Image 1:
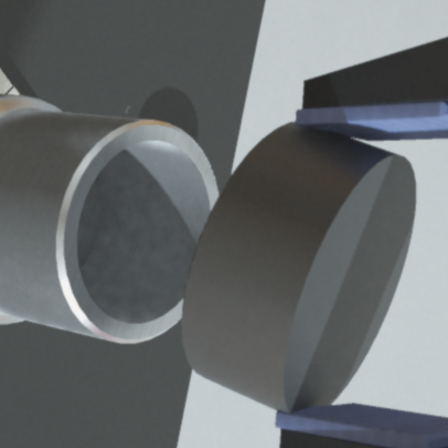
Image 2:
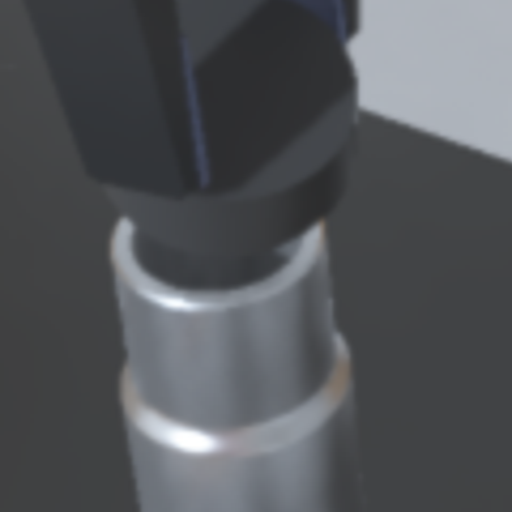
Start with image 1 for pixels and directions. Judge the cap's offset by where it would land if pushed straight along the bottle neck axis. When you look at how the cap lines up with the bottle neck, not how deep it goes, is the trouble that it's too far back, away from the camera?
Yes
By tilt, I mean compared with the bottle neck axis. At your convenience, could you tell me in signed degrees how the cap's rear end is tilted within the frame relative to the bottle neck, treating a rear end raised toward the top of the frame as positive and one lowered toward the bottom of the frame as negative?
-11°
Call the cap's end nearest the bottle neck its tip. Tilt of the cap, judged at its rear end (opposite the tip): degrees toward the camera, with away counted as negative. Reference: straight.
-14°
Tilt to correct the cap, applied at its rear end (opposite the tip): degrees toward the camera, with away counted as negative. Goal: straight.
14°
